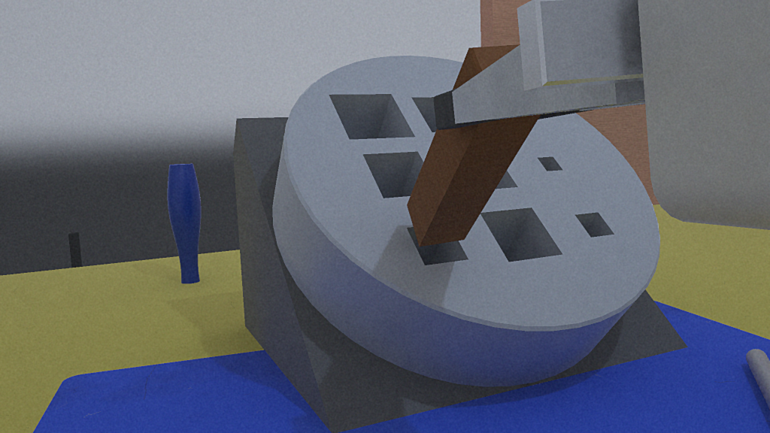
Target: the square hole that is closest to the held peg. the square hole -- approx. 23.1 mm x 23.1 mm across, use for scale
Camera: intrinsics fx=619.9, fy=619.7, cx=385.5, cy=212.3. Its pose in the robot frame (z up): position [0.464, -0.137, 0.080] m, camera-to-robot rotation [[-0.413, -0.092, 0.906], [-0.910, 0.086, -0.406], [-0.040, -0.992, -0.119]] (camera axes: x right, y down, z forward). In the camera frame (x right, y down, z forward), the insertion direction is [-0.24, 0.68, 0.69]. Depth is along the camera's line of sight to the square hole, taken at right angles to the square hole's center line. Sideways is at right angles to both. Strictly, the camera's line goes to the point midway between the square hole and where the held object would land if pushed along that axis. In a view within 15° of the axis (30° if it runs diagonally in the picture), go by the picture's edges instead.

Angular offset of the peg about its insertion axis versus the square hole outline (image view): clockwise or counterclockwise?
clockwise
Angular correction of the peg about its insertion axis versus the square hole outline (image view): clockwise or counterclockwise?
counterclockwise
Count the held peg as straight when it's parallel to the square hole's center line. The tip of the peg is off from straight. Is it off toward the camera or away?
away
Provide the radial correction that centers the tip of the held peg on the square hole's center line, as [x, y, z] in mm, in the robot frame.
[-3.2, -2.8, -2.8]
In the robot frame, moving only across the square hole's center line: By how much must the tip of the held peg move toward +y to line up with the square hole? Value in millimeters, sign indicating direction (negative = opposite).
-2.8
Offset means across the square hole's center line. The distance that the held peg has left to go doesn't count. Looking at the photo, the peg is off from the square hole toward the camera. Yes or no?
No
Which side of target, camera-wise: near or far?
Far.
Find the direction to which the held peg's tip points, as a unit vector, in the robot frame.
[0.80, -0.15, -0.58]
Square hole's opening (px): (437,243)
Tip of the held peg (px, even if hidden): (434,223)
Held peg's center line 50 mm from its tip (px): (465,162)
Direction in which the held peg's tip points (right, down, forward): [-0.17, 0.49, 0.85]
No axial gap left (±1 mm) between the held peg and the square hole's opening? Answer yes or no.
No
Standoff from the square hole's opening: 9.8 mm
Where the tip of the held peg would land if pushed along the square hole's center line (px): (428,237)
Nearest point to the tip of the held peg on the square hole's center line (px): (443,229)
